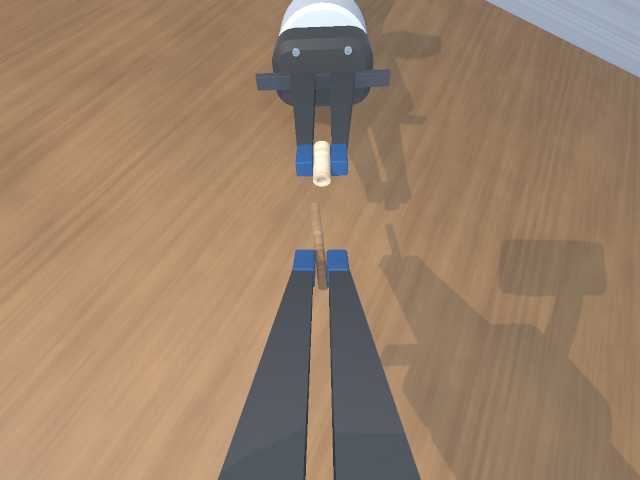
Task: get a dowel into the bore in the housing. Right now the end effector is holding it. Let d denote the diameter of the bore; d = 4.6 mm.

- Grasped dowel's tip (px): (315, 204)
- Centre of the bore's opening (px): (321, 180)
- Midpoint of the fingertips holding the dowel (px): (321, 258)
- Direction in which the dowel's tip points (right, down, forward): [-0.09, -0.86, 0.50]
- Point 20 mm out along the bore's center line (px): (321, 214)
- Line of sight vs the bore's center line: 50°
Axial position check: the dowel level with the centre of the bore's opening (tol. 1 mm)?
No
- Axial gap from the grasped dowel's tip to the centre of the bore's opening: 13 mm
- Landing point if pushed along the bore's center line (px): (315, 183)
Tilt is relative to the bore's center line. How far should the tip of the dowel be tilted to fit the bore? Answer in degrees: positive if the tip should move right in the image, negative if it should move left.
+5°
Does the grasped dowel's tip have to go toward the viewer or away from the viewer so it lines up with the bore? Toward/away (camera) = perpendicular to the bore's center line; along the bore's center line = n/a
Toward
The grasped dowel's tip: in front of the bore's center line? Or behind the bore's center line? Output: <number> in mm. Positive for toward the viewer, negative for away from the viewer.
-2
